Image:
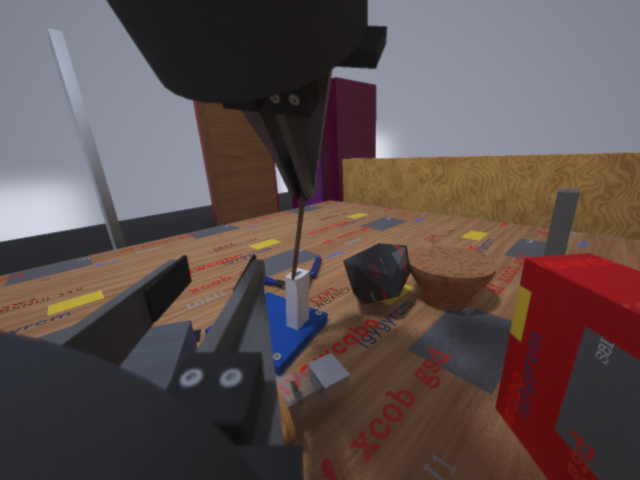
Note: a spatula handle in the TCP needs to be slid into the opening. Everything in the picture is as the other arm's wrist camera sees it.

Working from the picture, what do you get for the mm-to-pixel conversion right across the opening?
1.3
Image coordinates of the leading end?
(293, 279)
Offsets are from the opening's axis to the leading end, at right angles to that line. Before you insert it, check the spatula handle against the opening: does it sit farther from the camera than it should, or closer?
Closer
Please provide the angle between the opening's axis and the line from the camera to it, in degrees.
62°
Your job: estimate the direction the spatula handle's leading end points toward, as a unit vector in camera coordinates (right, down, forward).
[-0.14, 0.94, 0.31]
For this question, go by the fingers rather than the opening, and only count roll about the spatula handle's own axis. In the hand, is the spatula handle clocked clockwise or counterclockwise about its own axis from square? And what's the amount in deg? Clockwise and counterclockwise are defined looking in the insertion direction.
Unclear from this view: somewhere between 2° clockwise and 35° counterclockwise. I'd look again from closer, or from another side.
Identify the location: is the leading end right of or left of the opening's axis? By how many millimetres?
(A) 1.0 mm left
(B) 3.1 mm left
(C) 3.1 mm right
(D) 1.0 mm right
B
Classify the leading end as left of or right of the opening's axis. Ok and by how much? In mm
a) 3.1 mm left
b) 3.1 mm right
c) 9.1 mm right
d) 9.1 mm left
a
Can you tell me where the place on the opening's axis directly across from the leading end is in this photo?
(297, 270)
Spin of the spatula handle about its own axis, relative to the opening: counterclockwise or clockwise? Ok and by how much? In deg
Unclear from this view: probably between 2° clockwise and 35° counterclockwise. I'd look again from closer, or from another side.
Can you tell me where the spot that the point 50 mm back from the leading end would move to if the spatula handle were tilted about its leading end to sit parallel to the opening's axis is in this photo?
(291, 209)
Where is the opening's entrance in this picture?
(297, 273)
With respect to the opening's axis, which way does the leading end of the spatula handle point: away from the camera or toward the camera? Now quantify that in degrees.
toward, 2°
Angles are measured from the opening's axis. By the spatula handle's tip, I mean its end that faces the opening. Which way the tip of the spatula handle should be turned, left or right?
It should be turned to the right.
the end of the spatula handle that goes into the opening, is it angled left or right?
left
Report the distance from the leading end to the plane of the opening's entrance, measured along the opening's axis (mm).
2.5 mm
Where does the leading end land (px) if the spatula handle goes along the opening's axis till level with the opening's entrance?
(293, 282)
